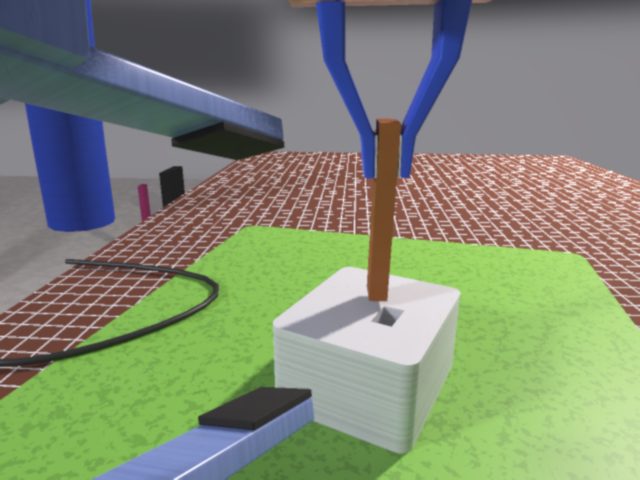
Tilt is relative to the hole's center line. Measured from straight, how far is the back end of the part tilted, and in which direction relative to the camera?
1.9°, toward the camera
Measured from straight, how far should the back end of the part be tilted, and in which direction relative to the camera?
1.9°, away from the camera
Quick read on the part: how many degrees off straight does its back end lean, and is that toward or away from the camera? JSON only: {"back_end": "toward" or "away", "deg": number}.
{"back_end": "toward", "deg": 1.9}
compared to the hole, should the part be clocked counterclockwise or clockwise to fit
clockwise
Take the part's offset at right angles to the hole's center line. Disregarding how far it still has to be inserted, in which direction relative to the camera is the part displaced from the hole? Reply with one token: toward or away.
away
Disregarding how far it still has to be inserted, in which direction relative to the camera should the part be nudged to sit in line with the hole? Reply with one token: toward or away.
toward
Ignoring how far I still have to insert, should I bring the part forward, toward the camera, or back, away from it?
I should bring it forward.
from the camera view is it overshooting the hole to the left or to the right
to the left
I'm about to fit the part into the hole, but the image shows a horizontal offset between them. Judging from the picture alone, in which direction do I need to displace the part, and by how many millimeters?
Right, 6.6 mm.
